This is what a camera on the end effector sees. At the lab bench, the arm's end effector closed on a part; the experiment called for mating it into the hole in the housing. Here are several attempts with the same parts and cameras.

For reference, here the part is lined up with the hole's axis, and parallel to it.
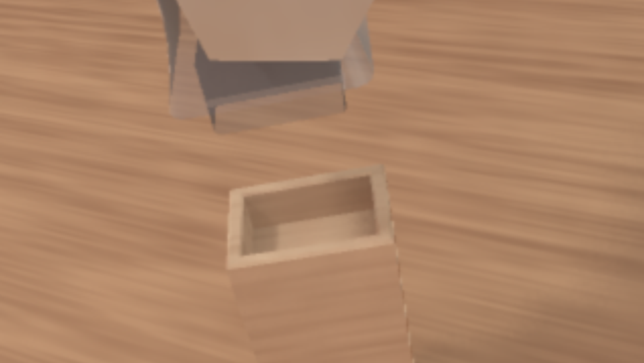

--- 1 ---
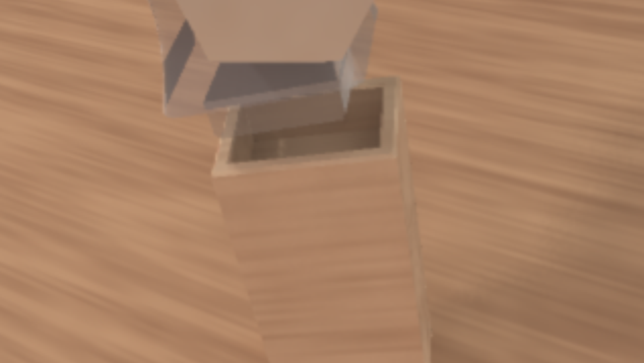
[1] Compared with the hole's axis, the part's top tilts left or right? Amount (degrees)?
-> Left, 2°
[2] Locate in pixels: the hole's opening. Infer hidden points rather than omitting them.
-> [307, 122]
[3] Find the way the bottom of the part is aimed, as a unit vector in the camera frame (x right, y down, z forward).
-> [0.25, 0.71, 0.66]

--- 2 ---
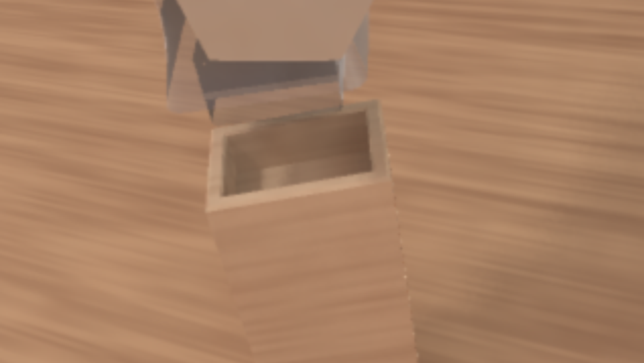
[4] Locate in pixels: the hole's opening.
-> [295, 150]
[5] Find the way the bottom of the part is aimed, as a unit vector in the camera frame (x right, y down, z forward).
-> [0.20, 0.61, 0.77]

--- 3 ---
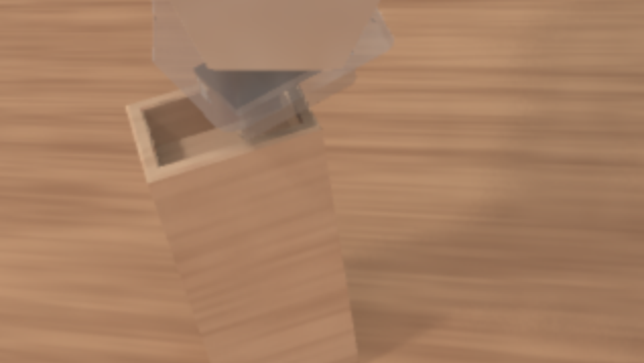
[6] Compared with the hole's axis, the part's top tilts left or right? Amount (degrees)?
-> Left, 2°
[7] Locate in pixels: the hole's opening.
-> [218, 115]
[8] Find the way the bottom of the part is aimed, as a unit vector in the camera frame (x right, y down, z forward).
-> [0.19, 0.58, 0.79]

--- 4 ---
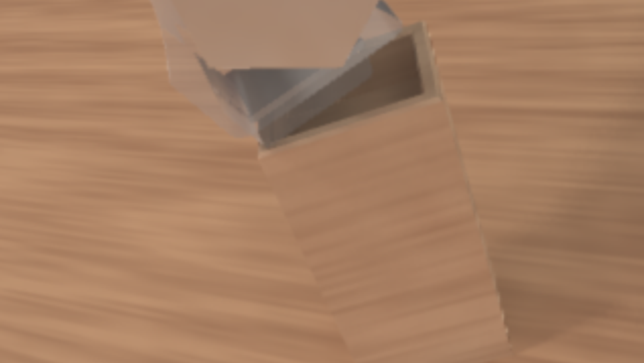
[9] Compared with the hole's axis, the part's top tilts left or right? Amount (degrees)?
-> 0°
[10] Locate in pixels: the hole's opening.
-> [342, 85]
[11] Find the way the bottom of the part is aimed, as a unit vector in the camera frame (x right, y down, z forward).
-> [0.35, 0.59, 0.73]

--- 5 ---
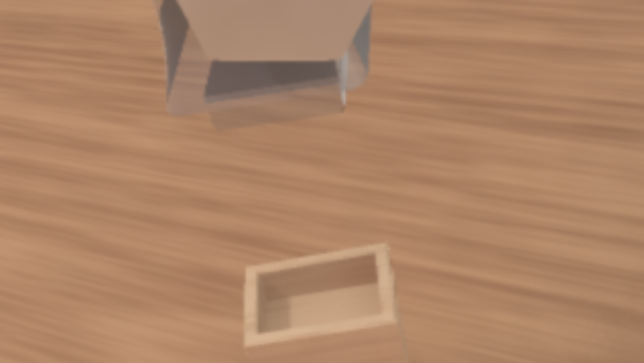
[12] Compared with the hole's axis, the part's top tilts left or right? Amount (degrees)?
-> 0°
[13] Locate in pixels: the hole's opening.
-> [317, 291]
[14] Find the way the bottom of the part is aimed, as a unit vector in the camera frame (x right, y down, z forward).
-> [0.22, 0.64, 0.74]

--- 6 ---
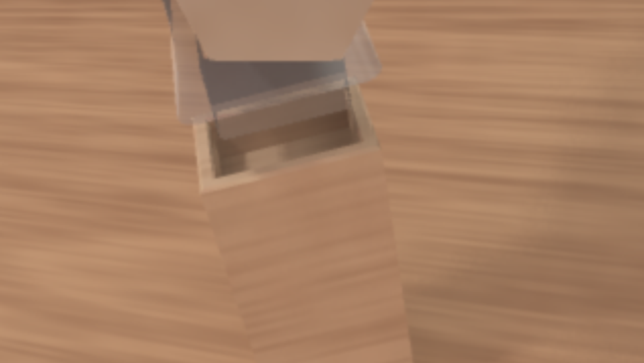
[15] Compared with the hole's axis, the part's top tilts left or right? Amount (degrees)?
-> 0°
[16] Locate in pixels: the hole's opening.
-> [281, 130]
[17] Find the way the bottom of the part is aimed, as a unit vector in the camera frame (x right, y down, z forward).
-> [0.20, 0.65, 0.73]

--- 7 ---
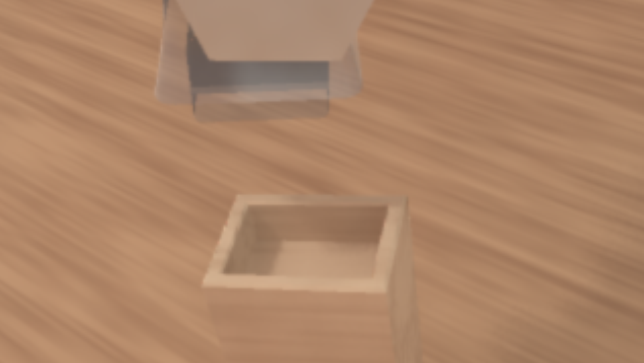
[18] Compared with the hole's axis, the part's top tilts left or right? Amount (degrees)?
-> Right, 7°
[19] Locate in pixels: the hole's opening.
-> [305, 237]
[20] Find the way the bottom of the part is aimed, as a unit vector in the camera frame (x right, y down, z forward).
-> [0.04, 0.63, 0.77]
